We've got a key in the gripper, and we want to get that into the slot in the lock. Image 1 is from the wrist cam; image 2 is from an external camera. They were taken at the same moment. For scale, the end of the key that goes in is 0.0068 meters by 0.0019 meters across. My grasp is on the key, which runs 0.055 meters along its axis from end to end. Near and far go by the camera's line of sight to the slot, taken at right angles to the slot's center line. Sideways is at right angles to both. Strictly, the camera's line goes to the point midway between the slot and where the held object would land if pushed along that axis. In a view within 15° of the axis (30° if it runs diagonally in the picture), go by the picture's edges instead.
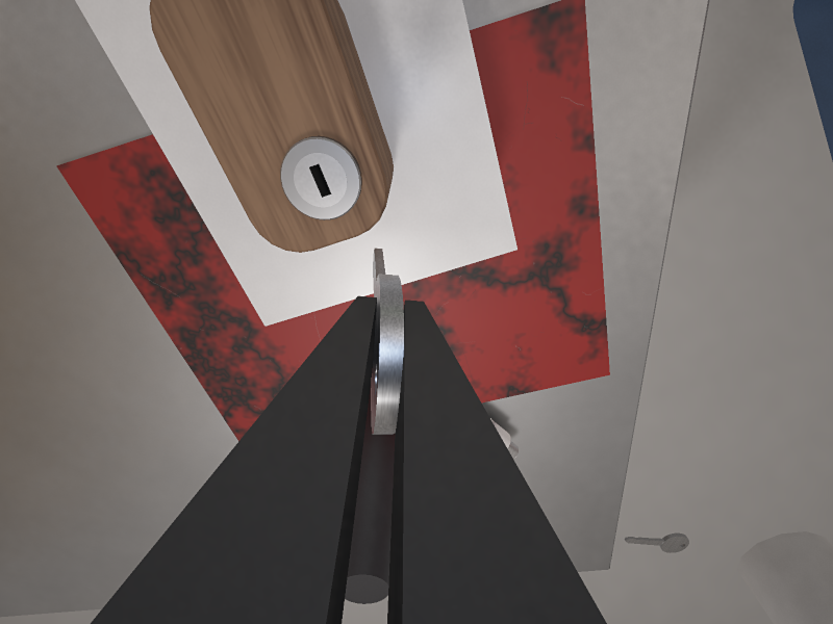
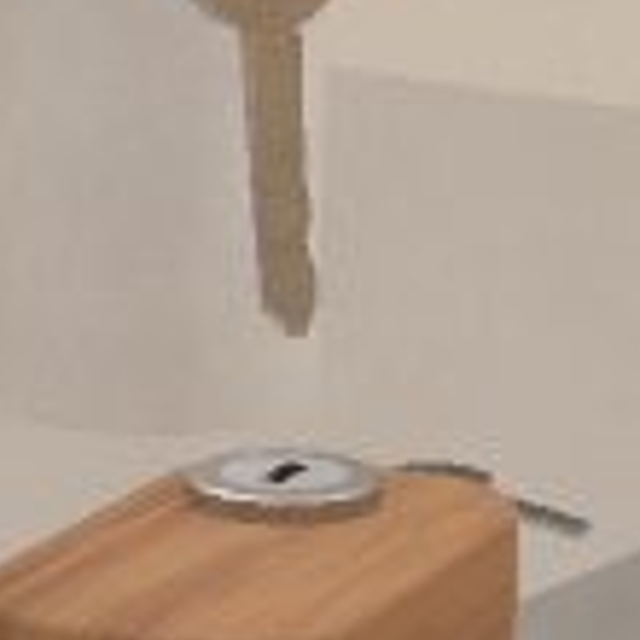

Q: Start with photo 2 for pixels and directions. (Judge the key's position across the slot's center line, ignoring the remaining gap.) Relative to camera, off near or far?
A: Far
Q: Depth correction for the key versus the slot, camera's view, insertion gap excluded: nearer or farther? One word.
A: nearer
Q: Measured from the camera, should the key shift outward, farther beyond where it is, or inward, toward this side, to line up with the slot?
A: Inward
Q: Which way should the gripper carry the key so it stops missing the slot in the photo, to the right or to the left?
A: It should carry it to the left.
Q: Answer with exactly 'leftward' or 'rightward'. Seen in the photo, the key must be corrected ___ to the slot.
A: leftward
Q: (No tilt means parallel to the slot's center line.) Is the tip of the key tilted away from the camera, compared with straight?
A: No
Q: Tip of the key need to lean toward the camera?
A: No
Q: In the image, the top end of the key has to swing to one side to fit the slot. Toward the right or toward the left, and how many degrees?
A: Toward the right, 6°
